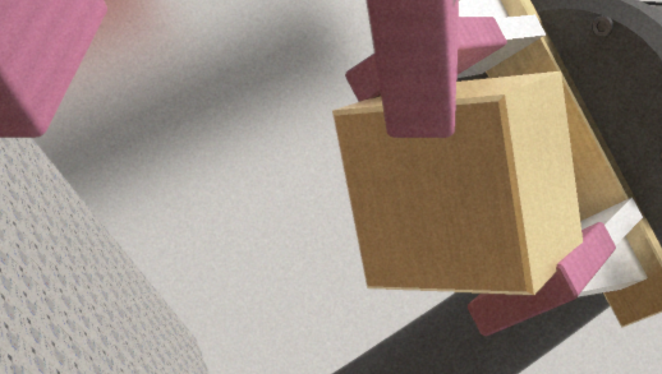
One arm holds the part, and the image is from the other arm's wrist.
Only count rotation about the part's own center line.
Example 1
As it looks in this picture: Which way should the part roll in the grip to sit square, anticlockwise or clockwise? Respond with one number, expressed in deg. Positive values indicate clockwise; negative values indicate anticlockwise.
-23

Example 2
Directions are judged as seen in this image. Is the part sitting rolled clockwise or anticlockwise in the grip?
clockwise

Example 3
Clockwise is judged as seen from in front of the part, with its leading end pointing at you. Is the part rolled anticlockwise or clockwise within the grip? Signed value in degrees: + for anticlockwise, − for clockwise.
-23
